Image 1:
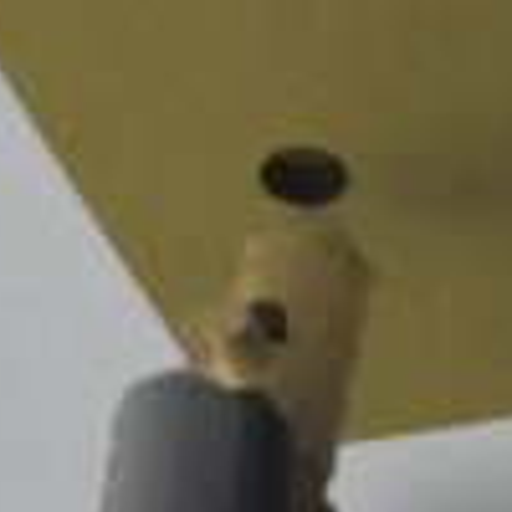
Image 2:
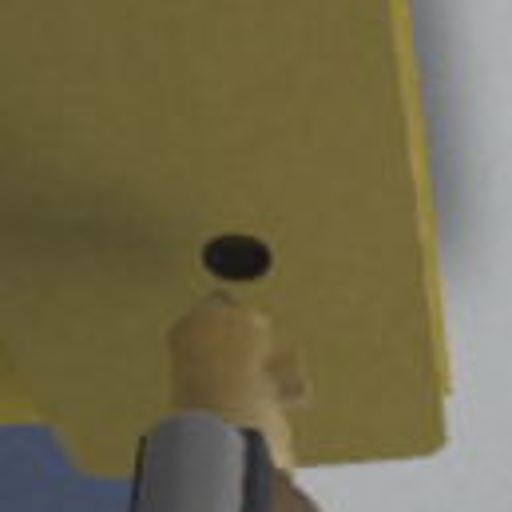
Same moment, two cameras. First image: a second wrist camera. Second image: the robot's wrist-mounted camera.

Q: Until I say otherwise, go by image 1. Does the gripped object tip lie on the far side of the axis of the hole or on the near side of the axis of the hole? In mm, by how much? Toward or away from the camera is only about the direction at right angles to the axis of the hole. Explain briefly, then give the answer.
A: Image 1: tip at (323,217), hole at (304,177)
Image 2: tip at (215,300), hole at (236,258)
Let g be the gap along the axis, d the offset away from image 1's camera, and s the offset to the right in image 1
s ≈ 2.1 mm
In image 1 it looks 3.9 mm out along the axis: 0.73 g + 0.68 d - 0.01 s = 3.9
In image 2 it looks 5.6 mm out along the axis: 0.73 g - 0.68 d - 0.07 s = 5.6
Solving: g = 6.6 mm, d = -1.3 mm
=> Near side, 1.3 mm
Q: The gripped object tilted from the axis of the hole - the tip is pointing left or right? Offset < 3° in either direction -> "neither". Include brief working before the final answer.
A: Tip at (323,217)
10 mm back along its center line: (302,297)
If it were straight, that would be at (318,296)
The difference has a component of 16.3 px left
At about 10.61 px/mm, that's 16.3 / 10.61 = 1.5 mm
Its tail end leans asin(1.5 / 10) = 9° that way, so its tip points right
=> Right
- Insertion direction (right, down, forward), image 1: [0.00, -0.60, 0.80]
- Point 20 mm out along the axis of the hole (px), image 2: (226,379)
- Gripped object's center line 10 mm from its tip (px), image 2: (222,359)
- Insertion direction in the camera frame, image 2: [-0.01, -0.60, 0.80]
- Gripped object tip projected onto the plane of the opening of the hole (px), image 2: (219,262)
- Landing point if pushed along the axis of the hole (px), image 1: (325,169)
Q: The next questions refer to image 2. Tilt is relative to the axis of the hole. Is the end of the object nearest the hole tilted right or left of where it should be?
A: left
